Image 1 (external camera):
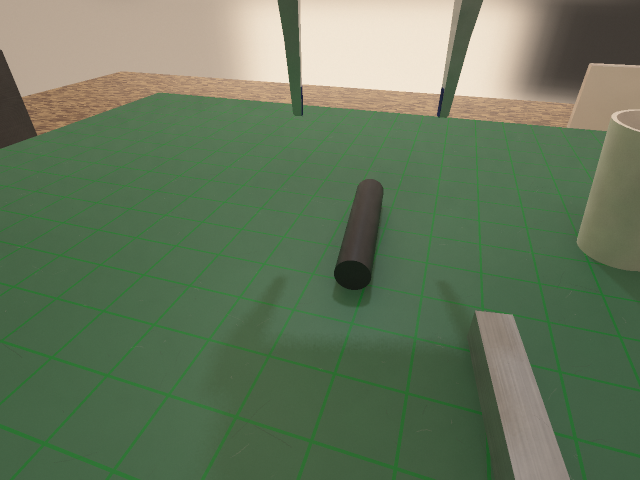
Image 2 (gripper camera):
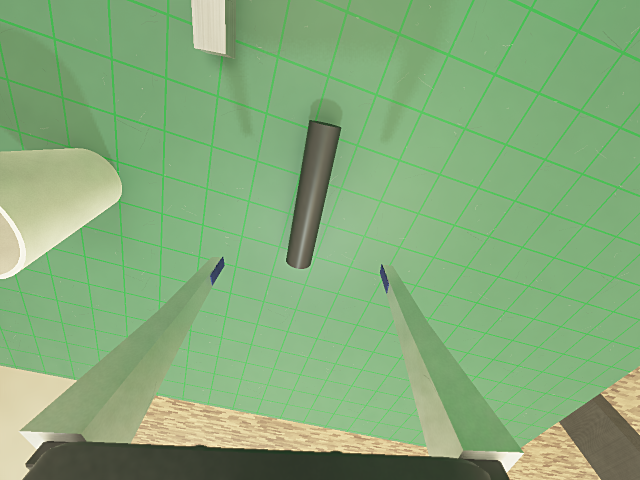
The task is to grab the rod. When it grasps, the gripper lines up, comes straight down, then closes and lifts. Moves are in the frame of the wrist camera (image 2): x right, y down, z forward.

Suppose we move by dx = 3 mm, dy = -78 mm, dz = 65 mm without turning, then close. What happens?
It's held firmly, and lifts cleanly.

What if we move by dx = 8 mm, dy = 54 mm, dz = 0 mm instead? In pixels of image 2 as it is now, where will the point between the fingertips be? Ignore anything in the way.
[314, 344]

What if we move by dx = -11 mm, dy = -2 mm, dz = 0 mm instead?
[285, 261]
